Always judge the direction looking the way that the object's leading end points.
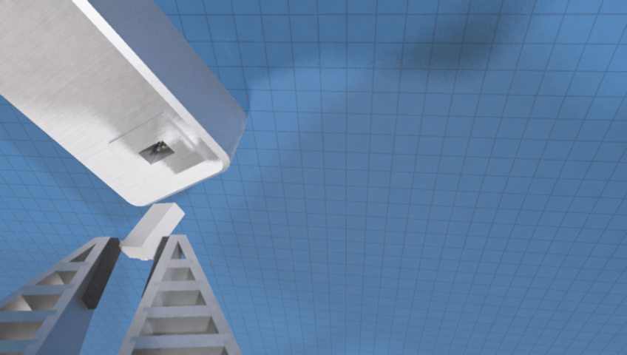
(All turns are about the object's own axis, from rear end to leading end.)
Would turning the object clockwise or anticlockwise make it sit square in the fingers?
clockwise

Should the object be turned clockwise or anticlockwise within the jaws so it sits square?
clockwise
